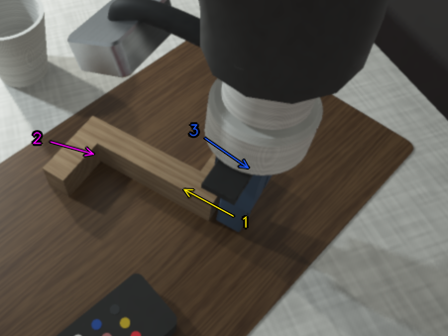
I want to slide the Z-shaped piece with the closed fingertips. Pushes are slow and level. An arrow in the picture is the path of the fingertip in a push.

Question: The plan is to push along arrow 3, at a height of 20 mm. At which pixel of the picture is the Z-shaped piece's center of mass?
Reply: (147, 166)

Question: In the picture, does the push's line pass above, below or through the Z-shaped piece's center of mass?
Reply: Above it

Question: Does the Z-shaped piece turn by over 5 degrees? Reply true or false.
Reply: true
